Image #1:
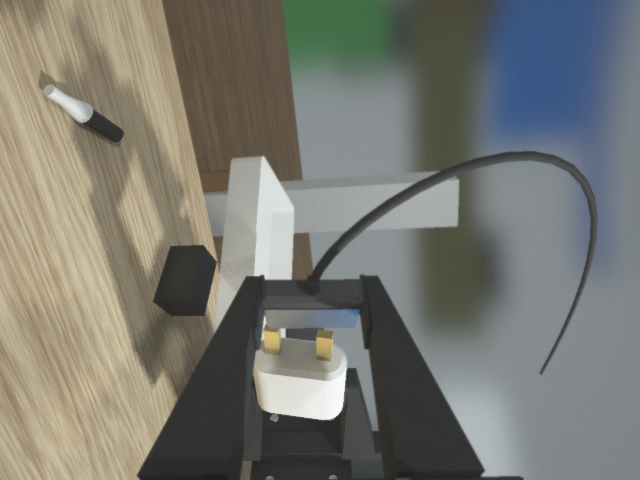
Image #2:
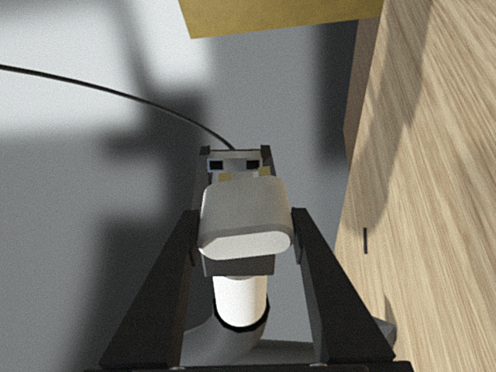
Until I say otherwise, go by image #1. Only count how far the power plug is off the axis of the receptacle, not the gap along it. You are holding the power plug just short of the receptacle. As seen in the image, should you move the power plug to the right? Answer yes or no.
Yes
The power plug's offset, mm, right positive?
-5.7 mm
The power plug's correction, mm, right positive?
5.7 mm
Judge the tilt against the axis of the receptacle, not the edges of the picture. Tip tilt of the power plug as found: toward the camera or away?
As found, the tip is tilted 20° away from the camera.
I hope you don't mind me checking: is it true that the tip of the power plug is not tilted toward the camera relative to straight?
Yes
